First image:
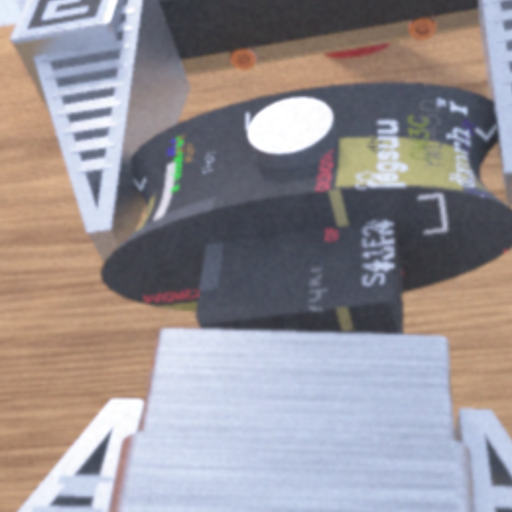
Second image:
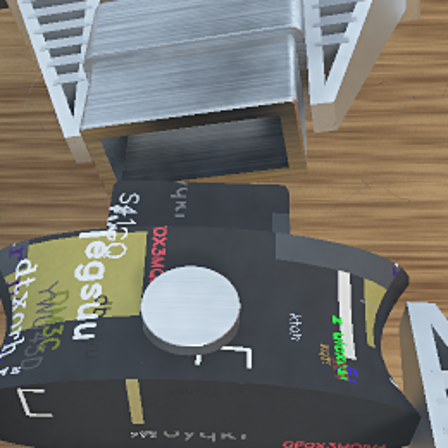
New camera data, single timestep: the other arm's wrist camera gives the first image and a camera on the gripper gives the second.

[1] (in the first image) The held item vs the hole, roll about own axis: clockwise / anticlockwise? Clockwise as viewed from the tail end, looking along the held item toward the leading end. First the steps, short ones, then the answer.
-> Across its leading end, its midline runs from (209,345) to (394,323)
Matched to the hole, that would run from (205,332) to (395,337)
So it's rolled about 12° clockwise
So: Clockwise

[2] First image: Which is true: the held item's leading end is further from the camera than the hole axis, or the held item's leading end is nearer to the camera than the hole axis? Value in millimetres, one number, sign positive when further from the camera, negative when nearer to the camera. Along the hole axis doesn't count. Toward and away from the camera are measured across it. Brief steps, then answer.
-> The first image: leading end at (300,334), hole at (303,374)
The second image: leading end at (201,201), hole at (195,153)
Let g be the gap along the axis, d the offset away from the first image's camera, and s the offset to the right in the first image
s ≈ -0.7 mm
In the first image it looks 4.9 mm out along the axis: 0.78 g - 0.62 d = 4.9
In the second image it looks 6.8 mm out along the axis: 0.68 g + 0.69 d + 0.24 s = 6.8
Solving: g = 8.0 mm, d = 2.2 mm
So: 2.2

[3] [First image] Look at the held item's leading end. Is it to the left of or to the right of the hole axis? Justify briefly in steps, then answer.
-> Leading end at (300,334), hole at (303,374)
Gap along the axis ≈ 8.0 mm
Pushed straight in, it lands at (297,385)
Its miss has a component of 6.0 px to the left
Scale that way ≈ 8.47 px/mm
Offset = 6.0 / 8.47 = 0.7 mm
So: Left

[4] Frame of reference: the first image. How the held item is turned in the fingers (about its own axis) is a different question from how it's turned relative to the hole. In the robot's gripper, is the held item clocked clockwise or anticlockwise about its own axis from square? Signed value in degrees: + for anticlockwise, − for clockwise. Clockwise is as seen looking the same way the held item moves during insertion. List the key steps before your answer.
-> Across its leading end, its midline runs from (209,345) to (394,323)
Square in the fingers, that would run from (209,345) to (394,323)
So it's rolled about 0°
So: 0
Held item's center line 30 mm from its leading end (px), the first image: (309,178)
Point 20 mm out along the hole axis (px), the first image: (310,254)
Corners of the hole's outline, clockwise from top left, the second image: (99,139), (279,115), (289,167), (120,187)
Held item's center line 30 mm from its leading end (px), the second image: (190,376)
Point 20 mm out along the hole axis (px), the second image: (188,254)
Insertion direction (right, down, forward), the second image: [0.03, -0.79, 0.61]
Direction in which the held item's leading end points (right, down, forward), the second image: [0.03, -0.80, 0.60]
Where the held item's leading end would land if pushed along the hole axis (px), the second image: (204,163)

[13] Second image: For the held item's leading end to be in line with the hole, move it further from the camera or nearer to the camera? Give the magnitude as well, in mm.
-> Nearer, 1.9 mm

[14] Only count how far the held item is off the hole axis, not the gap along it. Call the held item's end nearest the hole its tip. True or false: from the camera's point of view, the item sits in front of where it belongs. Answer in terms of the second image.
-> False
